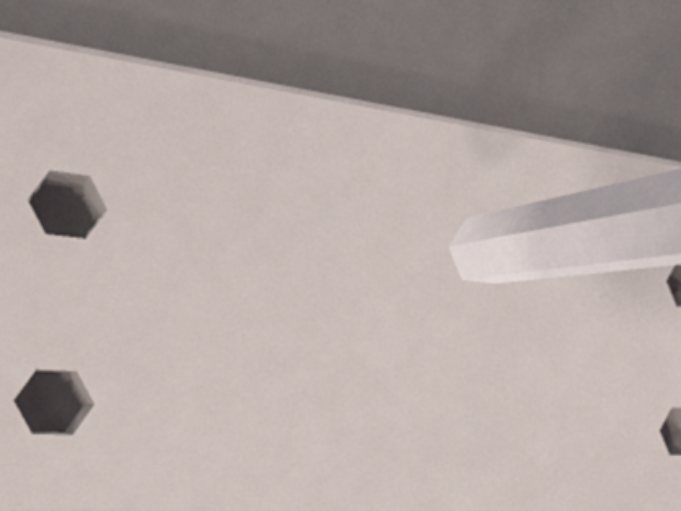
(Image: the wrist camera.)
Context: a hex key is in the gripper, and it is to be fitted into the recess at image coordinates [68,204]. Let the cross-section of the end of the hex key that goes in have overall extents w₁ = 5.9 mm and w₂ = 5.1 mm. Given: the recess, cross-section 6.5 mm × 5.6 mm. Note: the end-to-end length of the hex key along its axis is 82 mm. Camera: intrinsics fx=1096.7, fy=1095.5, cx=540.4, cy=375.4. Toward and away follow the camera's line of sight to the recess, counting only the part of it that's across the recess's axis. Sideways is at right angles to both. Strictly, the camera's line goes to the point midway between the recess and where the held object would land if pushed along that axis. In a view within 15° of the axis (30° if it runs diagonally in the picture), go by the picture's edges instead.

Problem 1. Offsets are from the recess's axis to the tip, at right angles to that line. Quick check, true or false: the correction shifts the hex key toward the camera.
True
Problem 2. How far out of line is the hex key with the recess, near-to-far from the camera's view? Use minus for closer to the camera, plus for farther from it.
+23.9 mm
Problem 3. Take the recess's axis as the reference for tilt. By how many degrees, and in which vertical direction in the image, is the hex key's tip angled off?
2° up
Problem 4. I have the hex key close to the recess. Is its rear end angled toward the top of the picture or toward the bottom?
Bottom
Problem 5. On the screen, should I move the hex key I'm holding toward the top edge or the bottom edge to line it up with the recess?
top
